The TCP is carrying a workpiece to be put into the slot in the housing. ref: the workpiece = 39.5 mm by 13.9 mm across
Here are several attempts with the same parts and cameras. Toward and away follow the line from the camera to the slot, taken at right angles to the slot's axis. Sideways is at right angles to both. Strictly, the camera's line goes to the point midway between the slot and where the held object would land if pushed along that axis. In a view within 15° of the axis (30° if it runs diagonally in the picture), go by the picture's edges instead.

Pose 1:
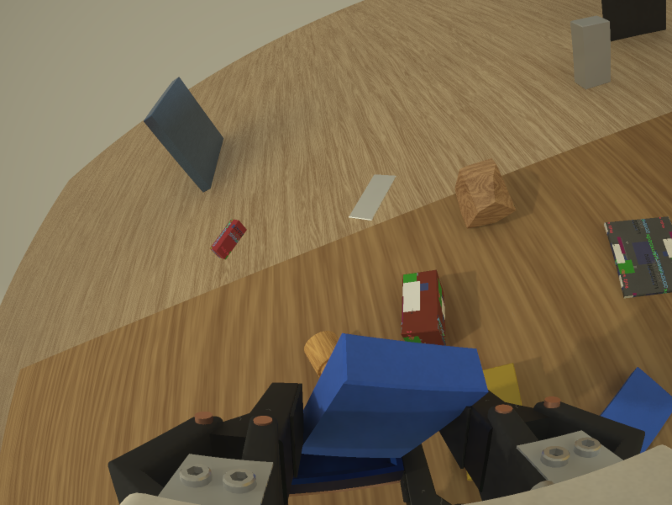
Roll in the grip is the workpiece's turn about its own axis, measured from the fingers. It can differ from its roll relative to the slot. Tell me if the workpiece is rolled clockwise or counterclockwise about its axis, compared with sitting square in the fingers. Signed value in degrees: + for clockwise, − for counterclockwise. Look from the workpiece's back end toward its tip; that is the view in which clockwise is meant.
0
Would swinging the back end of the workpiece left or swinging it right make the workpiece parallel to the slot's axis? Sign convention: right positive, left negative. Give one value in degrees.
-21
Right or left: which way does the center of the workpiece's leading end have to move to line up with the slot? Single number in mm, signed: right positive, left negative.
-7.6
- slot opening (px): [331, 448]
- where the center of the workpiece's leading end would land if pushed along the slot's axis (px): [351, 445]

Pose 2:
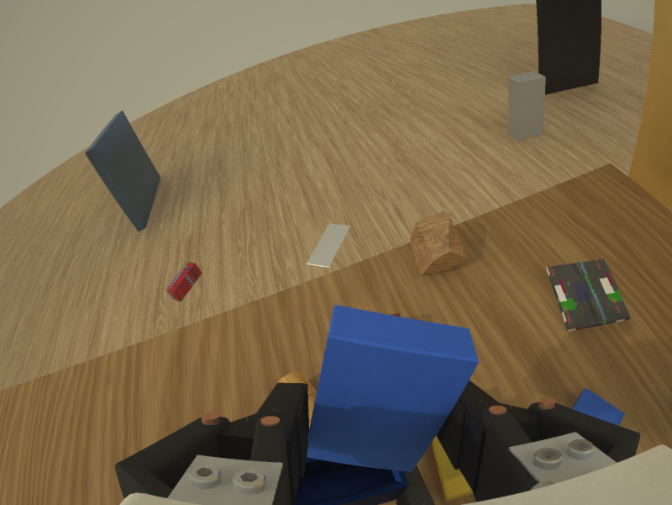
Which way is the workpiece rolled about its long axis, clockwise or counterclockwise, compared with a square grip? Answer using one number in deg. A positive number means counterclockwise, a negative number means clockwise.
-6
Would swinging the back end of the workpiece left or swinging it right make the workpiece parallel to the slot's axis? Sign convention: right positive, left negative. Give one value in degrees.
-5
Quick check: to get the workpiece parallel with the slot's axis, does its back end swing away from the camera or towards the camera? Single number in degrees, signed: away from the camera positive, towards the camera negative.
-11
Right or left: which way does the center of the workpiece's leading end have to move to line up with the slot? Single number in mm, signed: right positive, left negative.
-5.1
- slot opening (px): [341, 473]
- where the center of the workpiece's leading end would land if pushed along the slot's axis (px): [353, 471]

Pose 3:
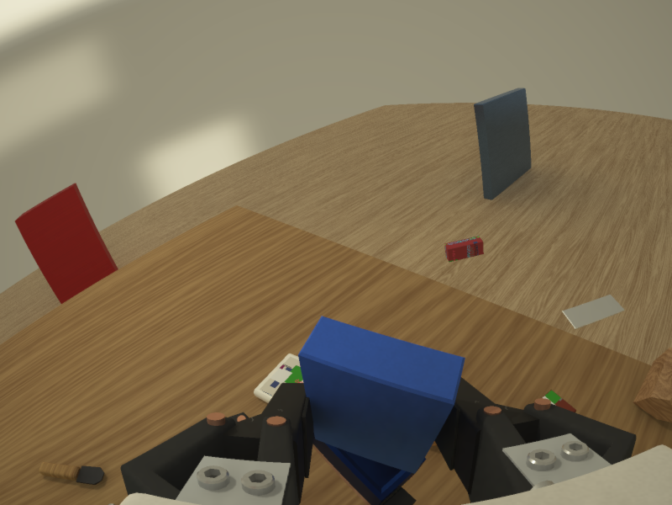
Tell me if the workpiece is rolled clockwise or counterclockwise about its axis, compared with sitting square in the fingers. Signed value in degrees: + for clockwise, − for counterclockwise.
24
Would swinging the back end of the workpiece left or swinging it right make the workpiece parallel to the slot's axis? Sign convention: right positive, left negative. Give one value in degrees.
1
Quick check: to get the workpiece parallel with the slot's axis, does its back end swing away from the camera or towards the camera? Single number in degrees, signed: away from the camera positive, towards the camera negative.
-2
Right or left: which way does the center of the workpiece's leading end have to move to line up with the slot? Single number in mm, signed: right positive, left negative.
-3.6
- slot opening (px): [362, 439]
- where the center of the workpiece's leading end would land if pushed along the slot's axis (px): [367, 457]

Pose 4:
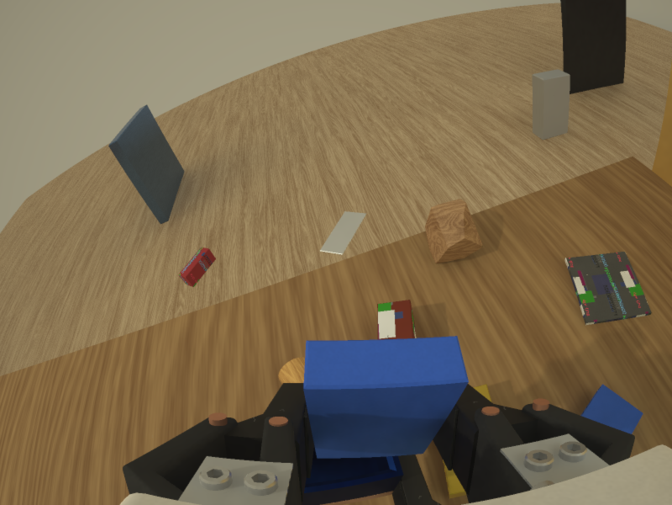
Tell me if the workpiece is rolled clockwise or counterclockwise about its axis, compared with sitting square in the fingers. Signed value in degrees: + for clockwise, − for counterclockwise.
0
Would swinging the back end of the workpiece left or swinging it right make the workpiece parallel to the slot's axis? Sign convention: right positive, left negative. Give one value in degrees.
1
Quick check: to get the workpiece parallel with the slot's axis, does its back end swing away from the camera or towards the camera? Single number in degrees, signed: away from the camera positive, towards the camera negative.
3
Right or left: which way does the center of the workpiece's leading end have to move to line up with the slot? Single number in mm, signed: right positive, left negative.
-13.9
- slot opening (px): [331, 457]
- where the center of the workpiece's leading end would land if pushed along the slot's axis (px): [367, 450]

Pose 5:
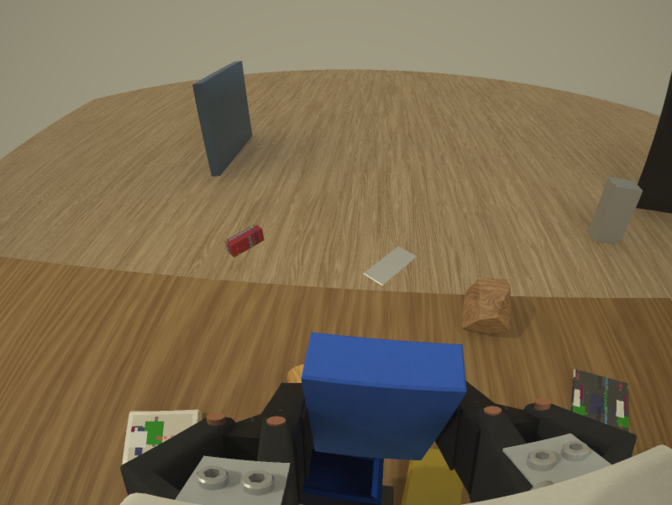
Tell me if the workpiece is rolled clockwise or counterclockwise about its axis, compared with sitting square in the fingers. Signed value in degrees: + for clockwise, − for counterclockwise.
8
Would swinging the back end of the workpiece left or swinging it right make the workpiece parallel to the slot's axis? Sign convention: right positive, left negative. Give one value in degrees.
16
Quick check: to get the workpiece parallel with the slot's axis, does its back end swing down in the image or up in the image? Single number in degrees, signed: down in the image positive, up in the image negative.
-2
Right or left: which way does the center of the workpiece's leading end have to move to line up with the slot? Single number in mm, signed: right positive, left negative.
-6.9
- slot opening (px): [328, 469]
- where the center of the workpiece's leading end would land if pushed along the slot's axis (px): [343, 466]

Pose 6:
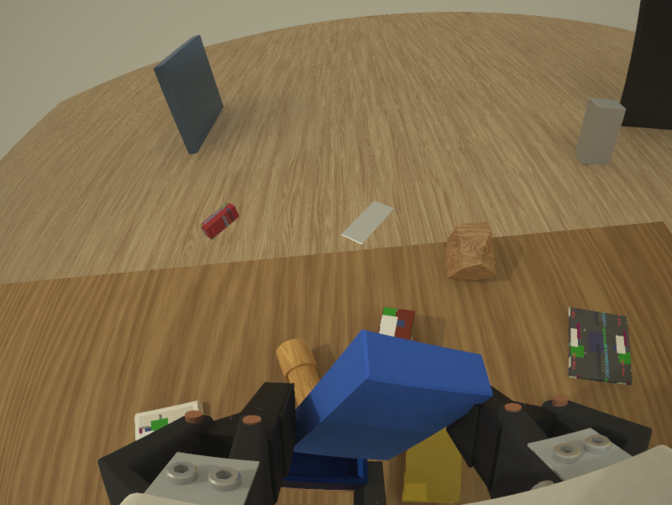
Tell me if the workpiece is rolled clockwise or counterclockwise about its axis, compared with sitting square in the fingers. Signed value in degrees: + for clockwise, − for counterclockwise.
-1
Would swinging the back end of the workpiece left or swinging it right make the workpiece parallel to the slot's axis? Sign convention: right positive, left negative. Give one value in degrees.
-14
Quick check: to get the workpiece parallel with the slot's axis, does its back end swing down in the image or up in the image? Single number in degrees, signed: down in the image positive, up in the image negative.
4
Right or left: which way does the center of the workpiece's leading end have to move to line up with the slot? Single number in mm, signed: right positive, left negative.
-7.2
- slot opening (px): [311, 454]
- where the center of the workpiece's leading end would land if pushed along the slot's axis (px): [326, 458]

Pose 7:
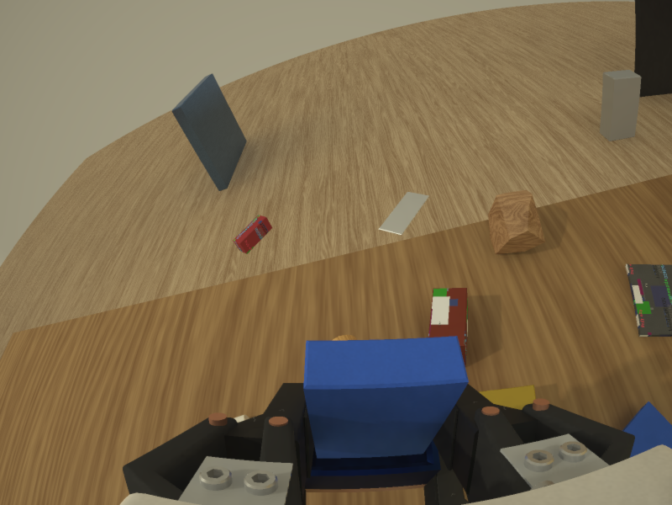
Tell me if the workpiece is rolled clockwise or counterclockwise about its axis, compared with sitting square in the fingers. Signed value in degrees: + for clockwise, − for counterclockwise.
0
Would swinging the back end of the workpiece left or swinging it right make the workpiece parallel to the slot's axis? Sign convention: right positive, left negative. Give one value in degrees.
0
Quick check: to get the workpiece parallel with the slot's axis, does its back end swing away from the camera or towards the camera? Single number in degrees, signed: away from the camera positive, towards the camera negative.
0
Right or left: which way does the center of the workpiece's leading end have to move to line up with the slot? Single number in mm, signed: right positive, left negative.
0.0
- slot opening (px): [369, 442]
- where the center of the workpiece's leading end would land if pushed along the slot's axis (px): [369, 442]

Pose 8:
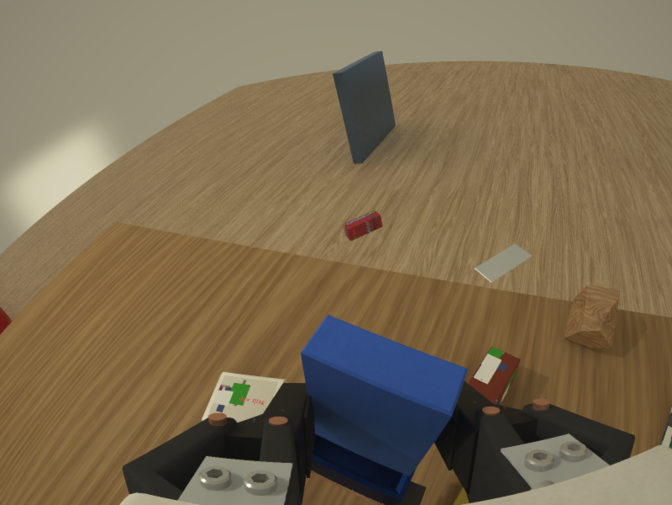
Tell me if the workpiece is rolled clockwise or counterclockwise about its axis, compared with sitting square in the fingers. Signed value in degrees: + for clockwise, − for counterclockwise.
28
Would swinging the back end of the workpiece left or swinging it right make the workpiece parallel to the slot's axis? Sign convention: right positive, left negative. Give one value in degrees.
6
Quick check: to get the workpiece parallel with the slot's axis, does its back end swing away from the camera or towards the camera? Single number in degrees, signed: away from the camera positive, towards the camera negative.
0
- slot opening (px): [360, 451]
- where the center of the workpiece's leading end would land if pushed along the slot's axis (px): [359, 457]
